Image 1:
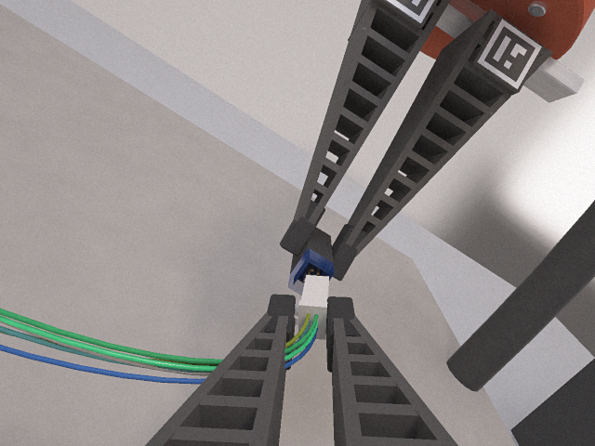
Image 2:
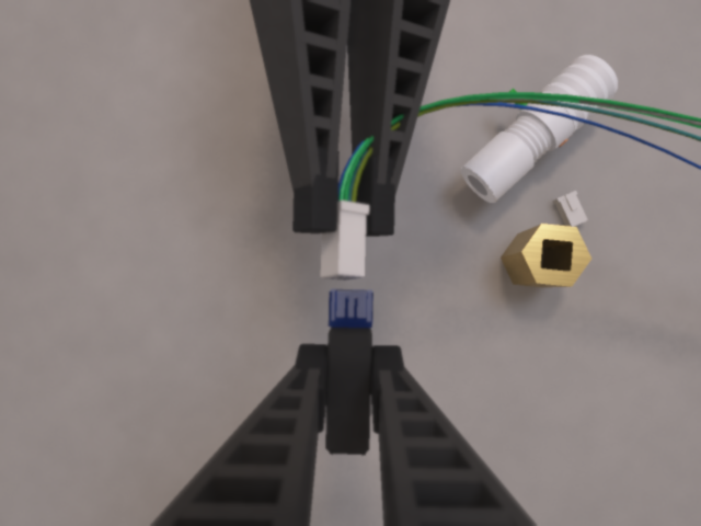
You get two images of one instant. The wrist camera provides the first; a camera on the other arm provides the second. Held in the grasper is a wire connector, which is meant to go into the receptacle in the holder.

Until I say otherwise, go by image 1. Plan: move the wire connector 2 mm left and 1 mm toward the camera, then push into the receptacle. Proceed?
Not yet. Tilt the wire connector's rear end 4° right and 7° toward the camera, pivoting on its leading end. Turn it 31° clockwise, as seen from its rear end. Then make that move, and slide it straight in.
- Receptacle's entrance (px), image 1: (310, 280)
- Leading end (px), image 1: (317, 288)
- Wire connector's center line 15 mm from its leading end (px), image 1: (312, 320)
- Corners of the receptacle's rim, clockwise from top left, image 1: (309, 262), (329, 274), (312, 297), (292, 285)
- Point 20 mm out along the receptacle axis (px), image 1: (309, 314)
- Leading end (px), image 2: (342, 278)
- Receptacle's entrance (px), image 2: (351, 290)
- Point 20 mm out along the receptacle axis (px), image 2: (353, 200)
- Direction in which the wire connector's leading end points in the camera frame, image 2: [-0.03, 0.99, -0.14]
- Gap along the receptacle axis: 3 mm
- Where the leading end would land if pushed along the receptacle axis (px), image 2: (341, 290)
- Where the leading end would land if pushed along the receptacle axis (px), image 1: (317, 283)

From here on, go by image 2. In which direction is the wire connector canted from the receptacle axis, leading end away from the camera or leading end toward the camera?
Toward

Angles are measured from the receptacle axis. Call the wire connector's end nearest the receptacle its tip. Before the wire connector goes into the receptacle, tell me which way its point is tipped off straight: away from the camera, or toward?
Toward
